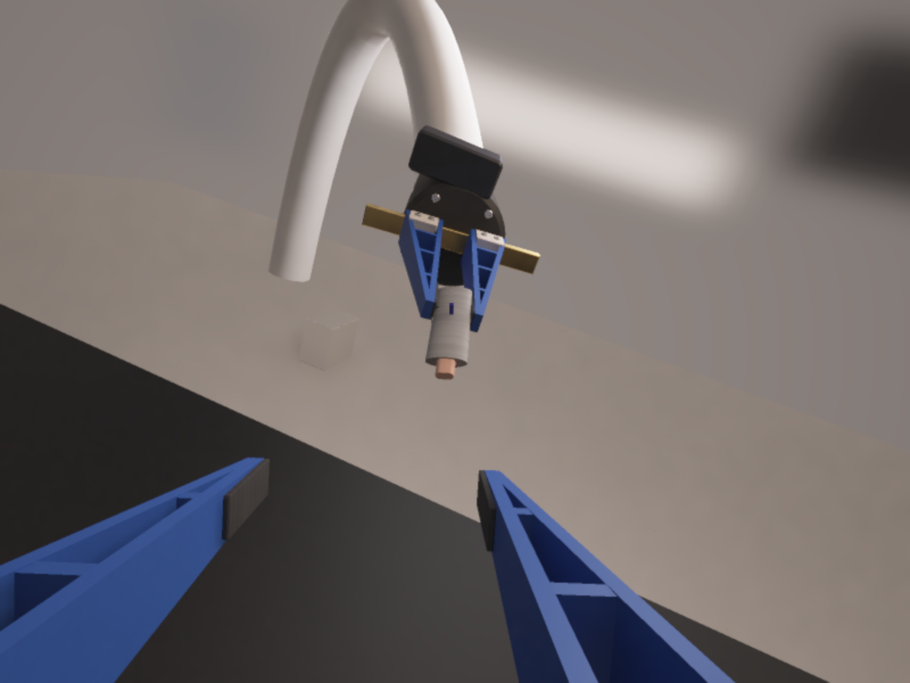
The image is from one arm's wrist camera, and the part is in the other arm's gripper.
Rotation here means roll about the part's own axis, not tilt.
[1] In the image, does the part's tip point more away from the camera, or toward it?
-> Toward
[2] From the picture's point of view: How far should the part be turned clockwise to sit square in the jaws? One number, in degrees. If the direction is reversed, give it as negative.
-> 16
